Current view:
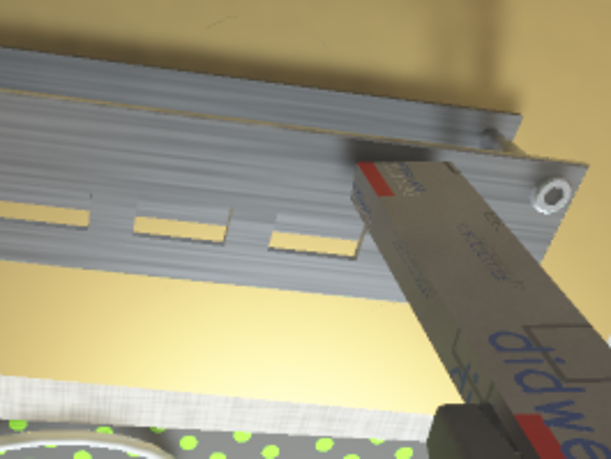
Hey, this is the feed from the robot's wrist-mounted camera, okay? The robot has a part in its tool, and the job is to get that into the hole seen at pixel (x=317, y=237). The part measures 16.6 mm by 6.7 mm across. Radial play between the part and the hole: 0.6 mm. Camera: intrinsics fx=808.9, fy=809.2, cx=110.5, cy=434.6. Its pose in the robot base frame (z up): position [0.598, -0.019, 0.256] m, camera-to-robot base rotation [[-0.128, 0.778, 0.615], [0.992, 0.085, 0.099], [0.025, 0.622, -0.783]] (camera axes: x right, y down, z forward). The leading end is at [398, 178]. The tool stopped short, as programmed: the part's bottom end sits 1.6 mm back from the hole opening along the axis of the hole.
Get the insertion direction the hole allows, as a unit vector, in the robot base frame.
[0.00, 0.00, -1.00]
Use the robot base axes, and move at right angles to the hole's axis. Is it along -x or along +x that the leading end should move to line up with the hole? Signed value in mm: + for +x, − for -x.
13.4
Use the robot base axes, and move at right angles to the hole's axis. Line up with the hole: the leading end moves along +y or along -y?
-y
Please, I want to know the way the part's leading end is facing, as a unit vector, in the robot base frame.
[-0.03, 0.01, -1.00]
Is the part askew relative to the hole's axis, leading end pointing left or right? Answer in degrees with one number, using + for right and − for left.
1.0
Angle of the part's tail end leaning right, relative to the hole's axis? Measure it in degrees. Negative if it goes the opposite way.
-1.0
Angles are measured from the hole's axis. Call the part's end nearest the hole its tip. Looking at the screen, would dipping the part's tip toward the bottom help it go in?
Yes
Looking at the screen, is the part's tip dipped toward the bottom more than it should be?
No
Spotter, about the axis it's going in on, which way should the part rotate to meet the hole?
Clockwise
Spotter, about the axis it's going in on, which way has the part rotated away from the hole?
Counterclockwise
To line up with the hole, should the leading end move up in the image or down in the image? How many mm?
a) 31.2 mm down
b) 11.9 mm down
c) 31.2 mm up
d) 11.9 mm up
b
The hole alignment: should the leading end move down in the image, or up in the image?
down
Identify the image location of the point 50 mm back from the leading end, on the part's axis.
[503, 328]
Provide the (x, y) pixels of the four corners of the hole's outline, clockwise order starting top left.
[277, 212], [369, 222], [356, 260], [267, 251]
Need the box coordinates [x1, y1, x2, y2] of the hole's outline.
[267, 212, 369, 260]
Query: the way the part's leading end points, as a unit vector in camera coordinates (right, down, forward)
[-0.01, -0.64, 0.77]
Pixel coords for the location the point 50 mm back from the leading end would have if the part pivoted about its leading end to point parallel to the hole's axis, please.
[513, 319]
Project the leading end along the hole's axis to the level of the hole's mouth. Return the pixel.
[395, 175]
